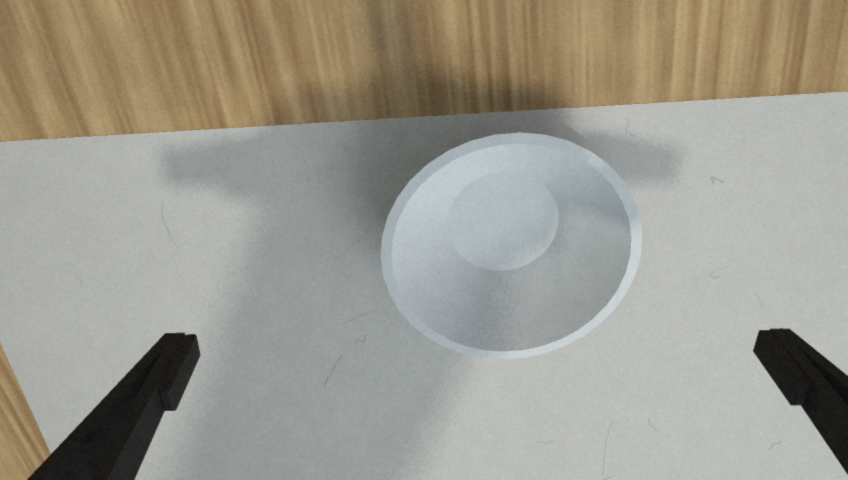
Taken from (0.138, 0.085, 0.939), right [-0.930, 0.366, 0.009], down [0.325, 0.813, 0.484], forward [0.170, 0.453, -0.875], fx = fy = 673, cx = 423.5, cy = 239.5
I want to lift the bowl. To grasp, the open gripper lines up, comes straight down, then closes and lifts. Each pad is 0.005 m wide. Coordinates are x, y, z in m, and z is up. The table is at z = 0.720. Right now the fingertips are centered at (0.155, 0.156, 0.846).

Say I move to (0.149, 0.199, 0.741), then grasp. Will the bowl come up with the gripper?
Yes.

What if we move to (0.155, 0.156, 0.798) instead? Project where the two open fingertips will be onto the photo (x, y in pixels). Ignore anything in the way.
(257, 217) and (665, 215)
